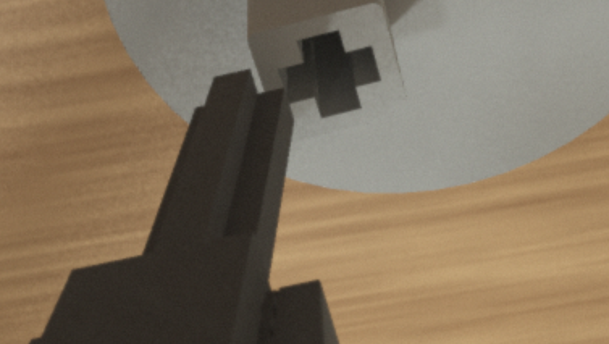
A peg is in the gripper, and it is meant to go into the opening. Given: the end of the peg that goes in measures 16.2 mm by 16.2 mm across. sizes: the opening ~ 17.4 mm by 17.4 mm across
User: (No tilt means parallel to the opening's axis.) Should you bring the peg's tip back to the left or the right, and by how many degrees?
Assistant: The left, 5.5°

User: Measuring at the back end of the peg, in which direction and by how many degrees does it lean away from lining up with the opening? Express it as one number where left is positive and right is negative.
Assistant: +5.5°

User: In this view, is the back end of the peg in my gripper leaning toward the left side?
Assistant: Yes

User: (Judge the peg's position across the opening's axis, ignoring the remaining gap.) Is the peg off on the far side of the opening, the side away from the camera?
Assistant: Yes

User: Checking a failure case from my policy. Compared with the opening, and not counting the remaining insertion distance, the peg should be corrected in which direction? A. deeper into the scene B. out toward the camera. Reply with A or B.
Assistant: B

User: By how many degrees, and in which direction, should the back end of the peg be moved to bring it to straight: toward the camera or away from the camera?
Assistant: 9.8°, away from the camera

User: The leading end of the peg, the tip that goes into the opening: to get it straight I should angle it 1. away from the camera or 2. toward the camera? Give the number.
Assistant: 2

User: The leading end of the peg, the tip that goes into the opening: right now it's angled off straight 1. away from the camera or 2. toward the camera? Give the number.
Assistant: 1

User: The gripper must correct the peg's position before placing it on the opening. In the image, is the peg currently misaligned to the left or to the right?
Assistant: To the left

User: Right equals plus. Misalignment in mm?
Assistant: -15.4 mm
